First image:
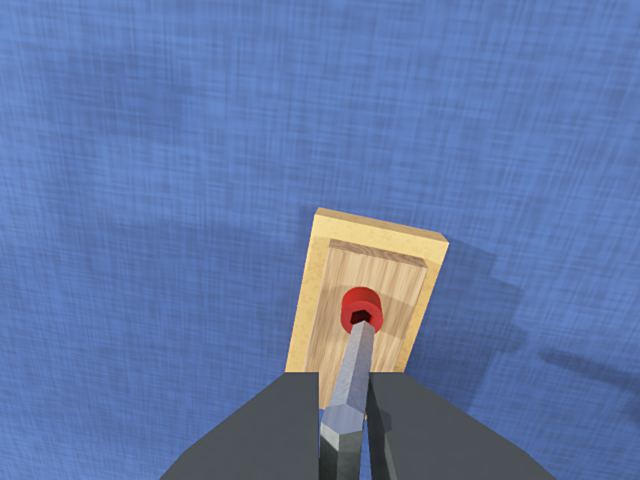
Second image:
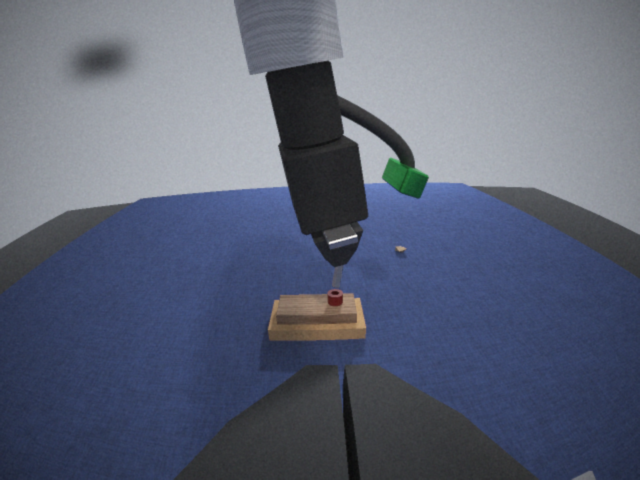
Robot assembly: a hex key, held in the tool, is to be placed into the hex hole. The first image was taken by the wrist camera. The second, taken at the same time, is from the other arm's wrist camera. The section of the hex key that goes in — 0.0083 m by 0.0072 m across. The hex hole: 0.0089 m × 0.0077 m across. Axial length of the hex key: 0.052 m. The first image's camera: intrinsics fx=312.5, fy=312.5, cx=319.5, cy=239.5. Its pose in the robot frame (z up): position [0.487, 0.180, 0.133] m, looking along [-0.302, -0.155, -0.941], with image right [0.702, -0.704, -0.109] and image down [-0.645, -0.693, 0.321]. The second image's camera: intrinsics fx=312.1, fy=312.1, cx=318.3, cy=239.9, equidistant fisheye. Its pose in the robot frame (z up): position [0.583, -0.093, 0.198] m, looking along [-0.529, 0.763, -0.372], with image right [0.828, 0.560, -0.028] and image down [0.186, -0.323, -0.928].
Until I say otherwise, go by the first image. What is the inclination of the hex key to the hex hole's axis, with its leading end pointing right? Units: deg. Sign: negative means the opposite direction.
6
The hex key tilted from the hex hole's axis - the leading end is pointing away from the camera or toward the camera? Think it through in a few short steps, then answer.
If it were straight, the hex key would be seen about 35° from end-on
It's seen about 24° from end-on
Its tail end leans 35 - 24 = 11° toward the camera, so its leading end points away from the camera
Final answer: away
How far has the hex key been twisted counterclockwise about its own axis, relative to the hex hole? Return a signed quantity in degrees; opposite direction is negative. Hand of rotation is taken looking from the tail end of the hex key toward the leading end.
10
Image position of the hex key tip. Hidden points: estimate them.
(363, 332)
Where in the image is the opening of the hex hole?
(361, 319)
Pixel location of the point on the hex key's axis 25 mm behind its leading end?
(355, 371)
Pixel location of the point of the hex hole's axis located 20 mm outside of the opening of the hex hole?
(362, 357)
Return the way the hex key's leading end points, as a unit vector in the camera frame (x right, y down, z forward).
[0.22, -0.12, 0.97]
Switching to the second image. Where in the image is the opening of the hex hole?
(335, 293)
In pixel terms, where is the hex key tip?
(335, 286)
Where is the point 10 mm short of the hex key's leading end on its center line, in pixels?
(337, 276)
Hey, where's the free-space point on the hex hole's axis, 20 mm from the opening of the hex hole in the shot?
(335, 275)
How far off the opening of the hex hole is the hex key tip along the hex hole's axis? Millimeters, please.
7.8 mm
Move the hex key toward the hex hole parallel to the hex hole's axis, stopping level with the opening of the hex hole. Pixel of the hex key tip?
(335, 293)
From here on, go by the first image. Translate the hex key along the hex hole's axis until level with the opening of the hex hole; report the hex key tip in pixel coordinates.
(363, 318)
